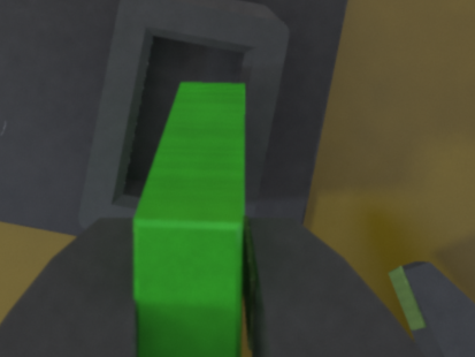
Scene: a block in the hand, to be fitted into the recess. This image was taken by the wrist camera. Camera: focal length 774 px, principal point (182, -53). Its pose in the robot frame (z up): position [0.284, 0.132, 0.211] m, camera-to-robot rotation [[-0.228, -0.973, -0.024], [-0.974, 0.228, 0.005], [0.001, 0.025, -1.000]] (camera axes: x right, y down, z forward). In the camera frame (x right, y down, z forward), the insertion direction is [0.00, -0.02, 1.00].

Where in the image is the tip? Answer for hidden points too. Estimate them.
(212, 149)
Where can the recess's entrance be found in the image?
(183, 126)
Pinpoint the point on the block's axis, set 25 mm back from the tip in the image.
(206, 196)
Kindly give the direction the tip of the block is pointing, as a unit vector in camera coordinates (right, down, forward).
[0.09, -0.08, 0.99]
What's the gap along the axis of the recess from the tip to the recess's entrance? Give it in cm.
Hard to tell from nearly end-on: roughly 0.10 to 2.00 cm. A look from the side would help.
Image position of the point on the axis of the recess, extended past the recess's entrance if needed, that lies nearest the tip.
(183, 134)
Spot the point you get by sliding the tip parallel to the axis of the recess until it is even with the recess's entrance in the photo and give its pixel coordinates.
(211, 140)
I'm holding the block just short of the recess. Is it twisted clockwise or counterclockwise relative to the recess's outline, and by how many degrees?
Counterclockwise, 11 degrees.
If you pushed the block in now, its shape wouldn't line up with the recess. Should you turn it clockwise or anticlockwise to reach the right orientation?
Turn it clockwise.
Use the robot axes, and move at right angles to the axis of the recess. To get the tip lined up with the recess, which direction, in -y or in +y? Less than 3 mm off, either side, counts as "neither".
+y
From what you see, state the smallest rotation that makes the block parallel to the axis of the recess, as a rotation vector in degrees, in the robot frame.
[6, 2, 0]
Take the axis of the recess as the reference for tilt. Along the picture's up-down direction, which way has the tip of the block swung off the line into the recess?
Upward
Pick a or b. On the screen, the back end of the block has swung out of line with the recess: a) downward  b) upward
a
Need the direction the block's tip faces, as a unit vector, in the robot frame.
[0.04, -0.10, -0.99]
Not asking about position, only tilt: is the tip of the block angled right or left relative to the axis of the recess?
right
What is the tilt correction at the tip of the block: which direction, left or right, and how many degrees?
Left, 5°
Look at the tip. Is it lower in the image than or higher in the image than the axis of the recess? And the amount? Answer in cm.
0.32 cm lower
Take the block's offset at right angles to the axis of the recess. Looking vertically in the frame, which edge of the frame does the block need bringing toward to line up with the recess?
The top edge
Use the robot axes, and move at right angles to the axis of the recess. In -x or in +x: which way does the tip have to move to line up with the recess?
+x
